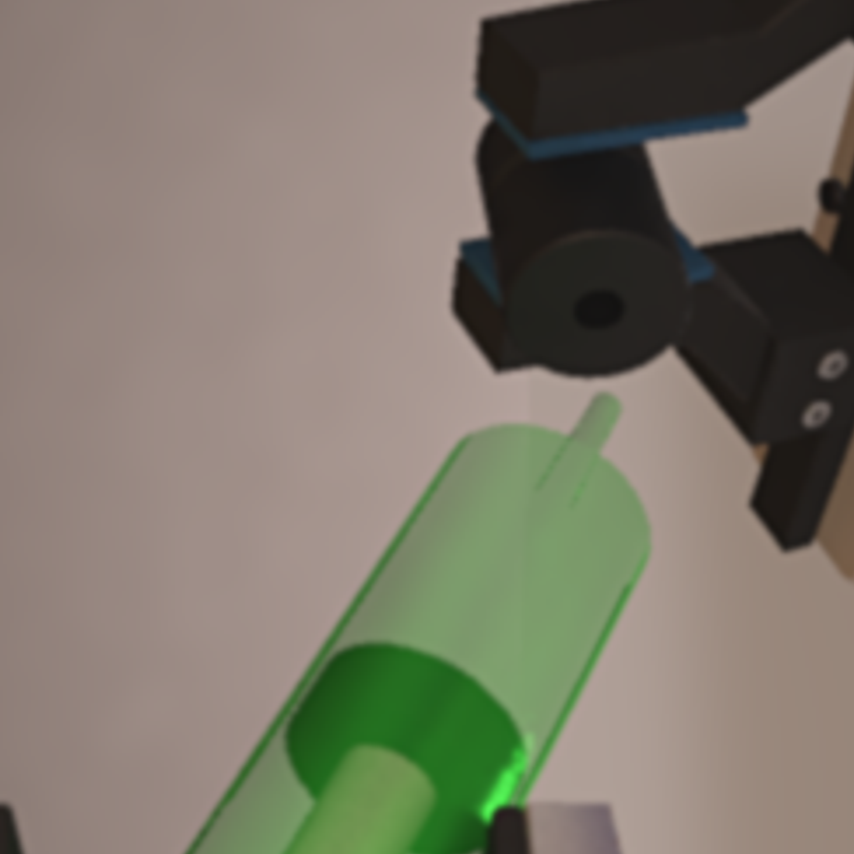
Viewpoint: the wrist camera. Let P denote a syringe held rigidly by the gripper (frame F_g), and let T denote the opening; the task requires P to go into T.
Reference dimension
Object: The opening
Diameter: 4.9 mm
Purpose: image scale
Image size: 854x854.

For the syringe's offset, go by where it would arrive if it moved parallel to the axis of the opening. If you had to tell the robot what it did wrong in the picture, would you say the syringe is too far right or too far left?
I'd say it's too far left.
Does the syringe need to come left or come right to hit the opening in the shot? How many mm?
Right, 1.2 mm
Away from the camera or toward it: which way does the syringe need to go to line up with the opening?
toward
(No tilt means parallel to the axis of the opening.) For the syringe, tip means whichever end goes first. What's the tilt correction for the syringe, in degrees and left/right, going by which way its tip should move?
26° left
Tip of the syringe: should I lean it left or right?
Left.
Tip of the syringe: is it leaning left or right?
Right.
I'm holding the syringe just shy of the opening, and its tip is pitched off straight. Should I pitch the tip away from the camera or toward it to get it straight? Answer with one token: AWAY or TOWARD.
TOWARD
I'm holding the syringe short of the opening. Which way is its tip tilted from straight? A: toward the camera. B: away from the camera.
B
